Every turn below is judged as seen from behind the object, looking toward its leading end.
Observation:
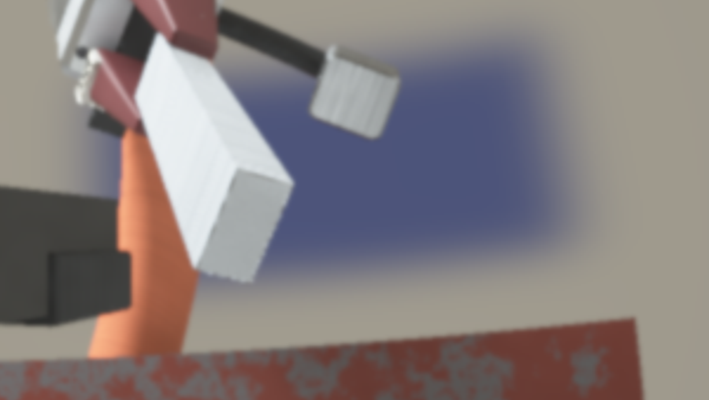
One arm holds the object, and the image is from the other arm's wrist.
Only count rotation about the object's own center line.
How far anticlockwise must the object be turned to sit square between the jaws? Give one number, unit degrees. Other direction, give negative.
2
